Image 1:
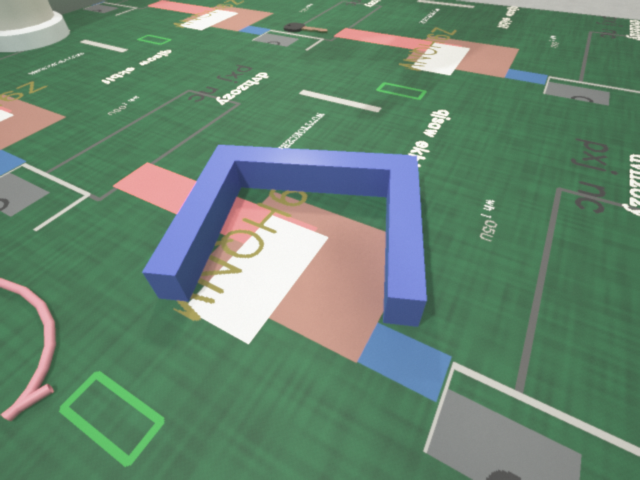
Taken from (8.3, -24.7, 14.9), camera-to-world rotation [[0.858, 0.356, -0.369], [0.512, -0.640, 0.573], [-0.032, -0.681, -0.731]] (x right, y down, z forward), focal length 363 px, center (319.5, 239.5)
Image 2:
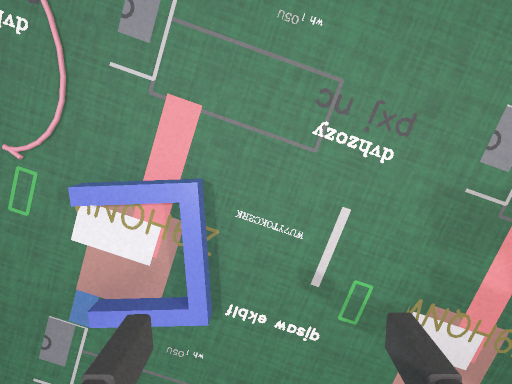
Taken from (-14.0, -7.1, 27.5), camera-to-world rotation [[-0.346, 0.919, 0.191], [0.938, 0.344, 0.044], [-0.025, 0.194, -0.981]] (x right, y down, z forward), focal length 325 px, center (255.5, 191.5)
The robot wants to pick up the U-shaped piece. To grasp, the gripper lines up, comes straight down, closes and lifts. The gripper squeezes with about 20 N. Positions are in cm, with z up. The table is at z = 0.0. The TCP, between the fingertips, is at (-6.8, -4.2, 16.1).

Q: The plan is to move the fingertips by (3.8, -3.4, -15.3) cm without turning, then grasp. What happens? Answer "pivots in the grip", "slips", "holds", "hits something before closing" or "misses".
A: holds

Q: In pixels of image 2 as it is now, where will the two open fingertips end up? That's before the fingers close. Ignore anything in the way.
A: (161, 247) and (265, 246)
